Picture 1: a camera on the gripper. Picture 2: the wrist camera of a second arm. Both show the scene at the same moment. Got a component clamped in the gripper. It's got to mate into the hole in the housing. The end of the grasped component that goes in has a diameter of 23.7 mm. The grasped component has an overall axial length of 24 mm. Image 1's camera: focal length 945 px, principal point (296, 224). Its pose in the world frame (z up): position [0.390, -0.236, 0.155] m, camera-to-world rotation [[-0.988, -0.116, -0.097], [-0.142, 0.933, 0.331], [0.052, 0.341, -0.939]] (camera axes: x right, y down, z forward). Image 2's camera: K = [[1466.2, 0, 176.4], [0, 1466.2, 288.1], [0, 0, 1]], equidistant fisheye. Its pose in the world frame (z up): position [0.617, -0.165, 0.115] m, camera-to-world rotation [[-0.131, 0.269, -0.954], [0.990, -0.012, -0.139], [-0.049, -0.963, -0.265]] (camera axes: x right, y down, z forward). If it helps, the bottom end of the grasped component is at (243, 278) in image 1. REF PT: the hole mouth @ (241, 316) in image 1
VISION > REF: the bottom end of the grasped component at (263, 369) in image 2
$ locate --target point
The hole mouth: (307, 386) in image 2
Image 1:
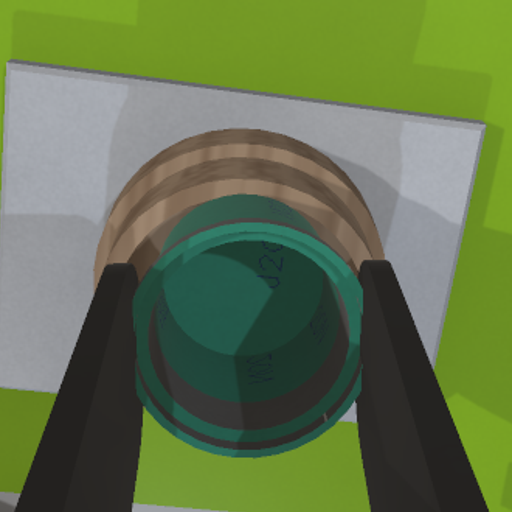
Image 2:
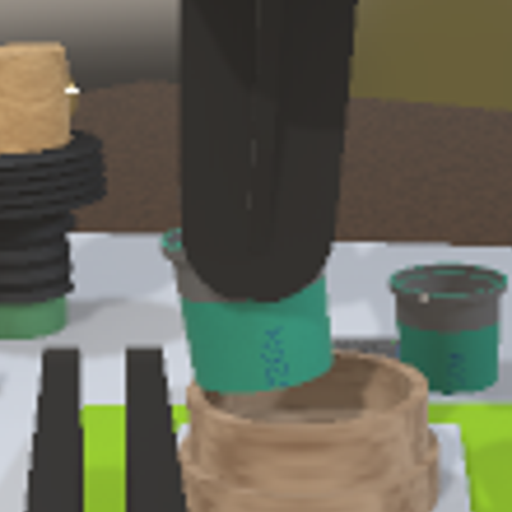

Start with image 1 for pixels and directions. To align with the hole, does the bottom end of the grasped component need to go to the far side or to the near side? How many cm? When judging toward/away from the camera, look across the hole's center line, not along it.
far side, 0.72 cm
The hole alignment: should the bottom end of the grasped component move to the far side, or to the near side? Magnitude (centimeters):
far side, 0.72 cm
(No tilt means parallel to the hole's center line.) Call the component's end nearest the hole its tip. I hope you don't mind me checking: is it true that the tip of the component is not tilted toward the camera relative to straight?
Yes
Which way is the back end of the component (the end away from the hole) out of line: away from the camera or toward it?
Toward it
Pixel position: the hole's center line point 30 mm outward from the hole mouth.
(240, 431)
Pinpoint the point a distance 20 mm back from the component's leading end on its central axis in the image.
(249, 330)
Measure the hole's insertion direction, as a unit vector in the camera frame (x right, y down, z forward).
[-0.05, -0.34, 0.94]
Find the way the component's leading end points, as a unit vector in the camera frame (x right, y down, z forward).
[-0.09, -0.24, 0.97]
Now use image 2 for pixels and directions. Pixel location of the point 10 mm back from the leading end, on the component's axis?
(255, 312)
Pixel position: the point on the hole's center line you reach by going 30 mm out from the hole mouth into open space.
(302, 212)
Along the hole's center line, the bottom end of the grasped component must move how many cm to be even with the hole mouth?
0.33 cm
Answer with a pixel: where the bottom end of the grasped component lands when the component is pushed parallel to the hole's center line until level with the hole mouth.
(264, 388)
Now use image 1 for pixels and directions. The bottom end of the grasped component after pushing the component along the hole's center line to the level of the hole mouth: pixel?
(243, 269)
